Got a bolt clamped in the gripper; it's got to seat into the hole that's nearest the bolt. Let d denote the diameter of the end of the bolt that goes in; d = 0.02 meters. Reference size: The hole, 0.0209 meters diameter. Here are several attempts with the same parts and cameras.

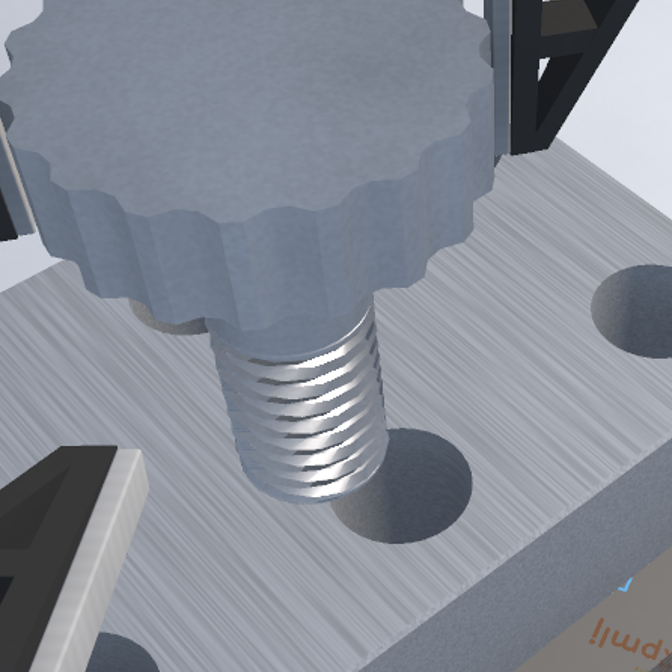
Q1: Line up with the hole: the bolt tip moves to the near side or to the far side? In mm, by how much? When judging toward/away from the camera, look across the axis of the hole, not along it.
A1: 5.8 mm to the far side
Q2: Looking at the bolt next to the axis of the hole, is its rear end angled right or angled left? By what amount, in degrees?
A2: 0.1° left
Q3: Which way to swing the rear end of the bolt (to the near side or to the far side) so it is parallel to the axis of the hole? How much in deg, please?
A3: 0.9° to the near side
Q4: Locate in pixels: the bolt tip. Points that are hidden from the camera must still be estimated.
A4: (314, 448)
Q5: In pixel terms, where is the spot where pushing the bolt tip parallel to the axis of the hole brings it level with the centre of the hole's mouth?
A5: (327, 526)
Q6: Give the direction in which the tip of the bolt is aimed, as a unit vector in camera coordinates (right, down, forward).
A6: [-0.02, 0.63, 0.78]

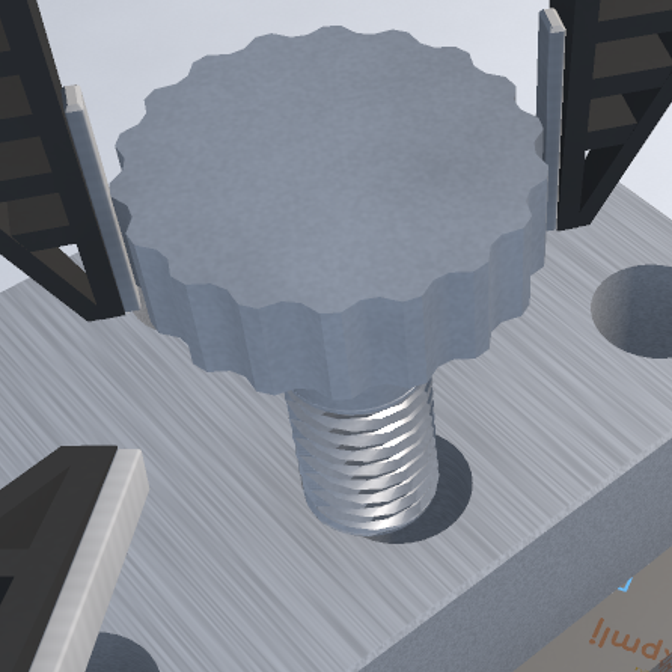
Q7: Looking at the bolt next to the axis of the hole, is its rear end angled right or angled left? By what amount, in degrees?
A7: 0.0°
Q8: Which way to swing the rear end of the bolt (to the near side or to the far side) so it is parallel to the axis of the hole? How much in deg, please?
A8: 0.0°
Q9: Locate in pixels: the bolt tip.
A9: (370, 483)
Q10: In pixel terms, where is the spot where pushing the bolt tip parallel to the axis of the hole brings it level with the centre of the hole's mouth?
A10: (370, 484)
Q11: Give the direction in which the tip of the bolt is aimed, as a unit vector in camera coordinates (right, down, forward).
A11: [-0.02, 0.62, 0.78]

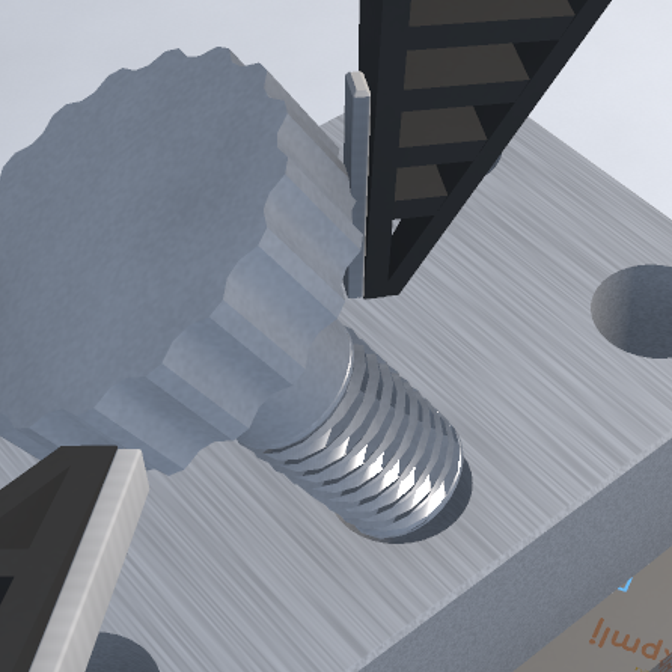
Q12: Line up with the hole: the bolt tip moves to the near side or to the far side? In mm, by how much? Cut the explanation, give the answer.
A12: 4.1 mm to the far side
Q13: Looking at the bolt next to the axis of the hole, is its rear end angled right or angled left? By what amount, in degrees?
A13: 29.2° left
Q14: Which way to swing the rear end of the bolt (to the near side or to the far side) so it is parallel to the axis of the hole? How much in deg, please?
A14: 3.8° to the far side
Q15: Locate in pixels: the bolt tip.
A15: (405, 475)
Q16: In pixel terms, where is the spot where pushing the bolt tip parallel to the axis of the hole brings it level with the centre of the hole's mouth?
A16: (407, 506)
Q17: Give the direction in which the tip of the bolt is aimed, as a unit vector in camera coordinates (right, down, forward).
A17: [0.46, 0.45, 0.77]

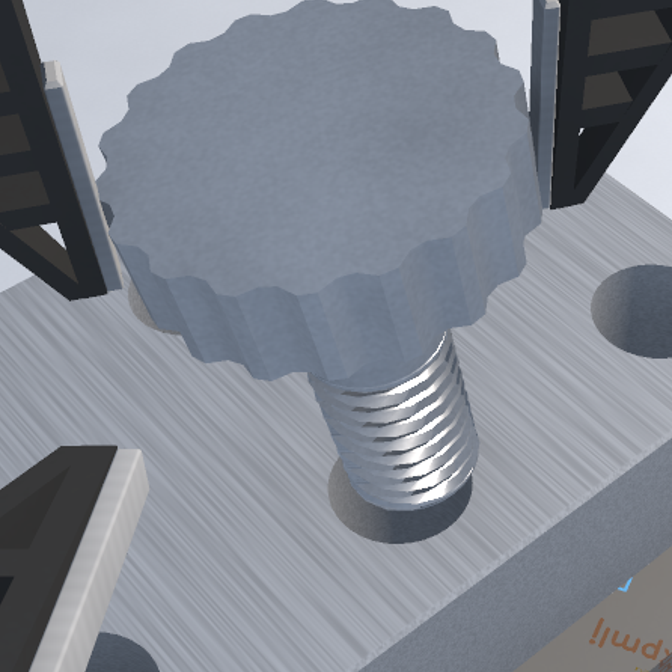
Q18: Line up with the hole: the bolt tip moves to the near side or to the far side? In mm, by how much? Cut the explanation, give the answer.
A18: 1.7 mm to the near side
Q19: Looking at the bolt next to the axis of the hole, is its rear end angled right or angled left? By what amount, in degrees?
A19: 8.0° left
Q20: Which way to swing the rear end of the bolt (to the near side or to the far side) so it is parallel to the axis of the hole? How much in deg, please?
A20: 0.9° to the far side
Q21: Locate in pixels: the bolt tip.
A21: (413, 457)
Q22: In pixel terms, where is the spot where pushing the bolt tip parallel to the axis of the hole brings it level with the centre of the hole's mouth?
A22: (414, 473)
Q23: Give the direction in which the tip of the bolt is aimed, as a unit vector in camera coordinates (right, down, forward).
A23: [0.11, 0.59, 0.80]

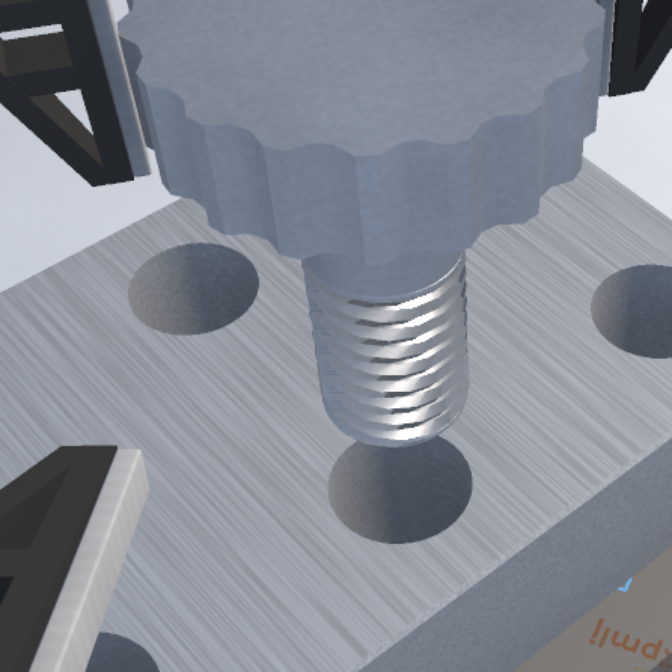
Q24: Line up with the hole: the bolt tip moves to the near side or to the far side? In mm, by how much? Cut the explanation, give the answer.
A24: 0.0 mm
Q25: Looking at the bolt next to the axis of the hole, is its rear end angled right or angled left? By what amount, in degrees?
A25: 0.4° right
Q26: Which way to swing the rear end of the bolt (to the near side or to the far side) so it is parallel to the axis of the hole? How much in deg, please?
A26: 0.0°
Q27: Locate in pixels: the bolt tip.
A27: (395, 393)
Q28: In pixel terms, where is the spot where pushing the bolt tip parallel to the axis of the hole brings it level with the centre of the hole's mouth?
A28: (403, 483)
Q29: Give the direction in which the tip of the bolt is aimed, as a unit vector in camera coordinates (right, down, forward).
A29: [-0.03, 0.62, 0.78]

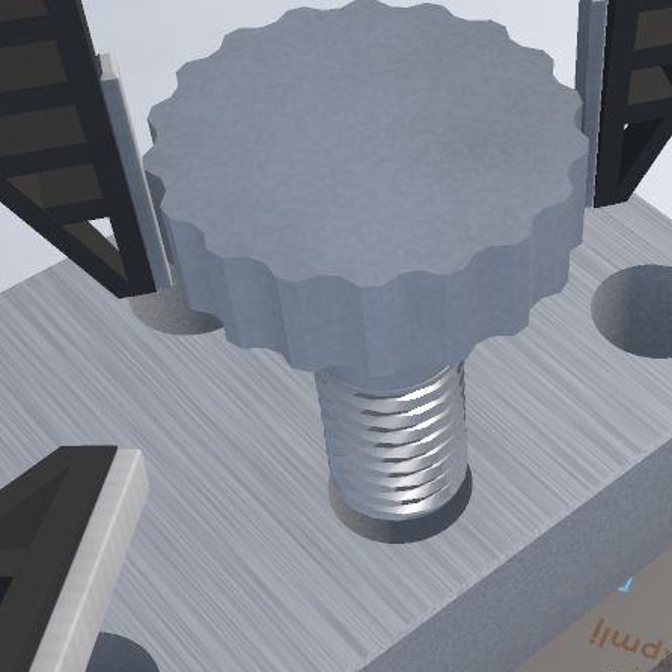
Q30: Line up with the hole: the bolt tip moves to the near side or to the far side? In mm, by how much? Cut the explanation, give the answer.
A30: 0.0 mm
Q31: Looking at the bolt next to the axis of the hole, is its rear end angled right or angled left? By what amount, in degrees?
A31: 0.0°
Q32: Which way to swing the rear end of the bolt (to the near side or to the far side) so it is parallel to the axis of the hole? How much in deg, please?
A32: 0.0°
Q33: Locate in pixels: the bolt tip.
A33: (398, 467)
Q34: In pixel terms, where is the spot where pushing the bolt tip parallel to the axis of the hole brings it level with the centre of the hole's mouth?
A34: (400, 484)
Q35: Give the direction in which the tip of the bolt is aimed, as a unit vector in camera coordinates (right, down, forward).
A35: [-0.02, 0.62, 0.78]

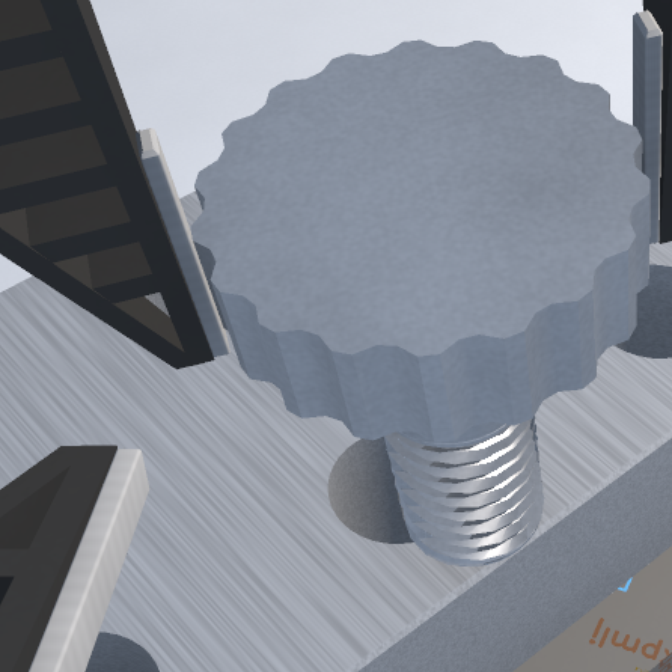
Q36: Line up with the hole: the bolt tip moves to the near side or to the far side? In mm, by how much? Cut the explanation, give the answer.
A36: 8.6 mm to the far side
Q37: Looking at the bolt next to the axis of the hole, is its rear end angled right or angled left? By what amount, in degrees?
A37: 4.6° left
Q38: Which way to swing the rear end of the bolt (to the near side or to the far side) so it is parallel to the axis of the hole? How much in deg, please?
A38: 0.8° to the far side
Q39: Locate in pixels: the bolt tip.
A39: (473, 510)
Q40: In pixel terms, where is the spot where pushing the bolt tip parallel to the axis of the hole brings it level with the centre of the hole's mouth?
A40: (474, 528)
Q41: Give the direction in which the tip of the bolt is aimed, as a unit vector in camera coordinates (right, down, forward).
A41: [0.06, 0.60, 0.80]

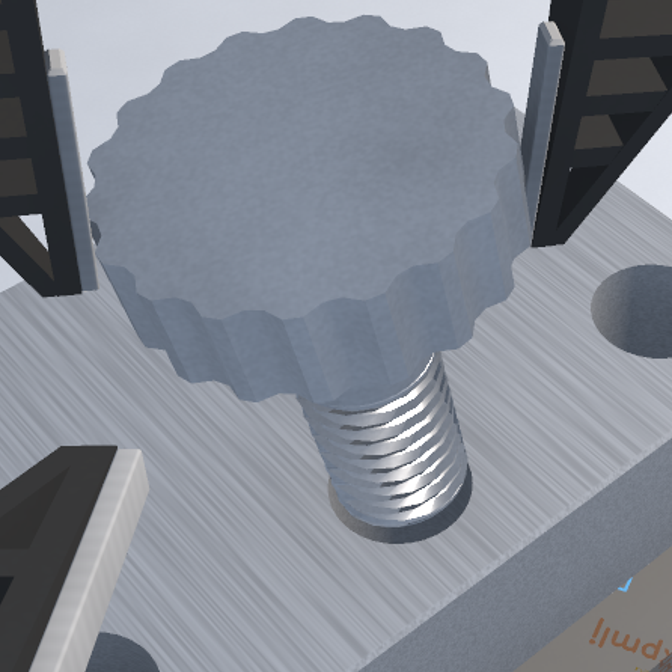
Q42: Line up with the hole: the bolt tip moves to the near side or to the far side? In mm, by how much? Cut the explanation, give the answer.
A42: 0.1 mm to the near side
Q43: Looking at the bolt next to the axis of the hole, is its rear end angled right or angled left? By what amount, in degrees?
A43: 7.6° left
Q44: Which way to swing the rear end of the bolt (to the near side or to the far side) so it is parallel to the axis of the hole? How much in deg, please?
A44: 1.1° to the far side
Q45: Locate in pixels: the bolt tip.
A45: (401, 472)
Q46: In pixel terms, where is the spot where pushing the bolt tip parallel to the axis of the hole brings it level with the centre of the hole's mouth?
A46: (402, 483)
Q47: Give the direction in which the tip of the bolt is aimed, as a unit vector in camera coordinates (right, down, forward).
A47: [0.10, 0.59, 0.80]
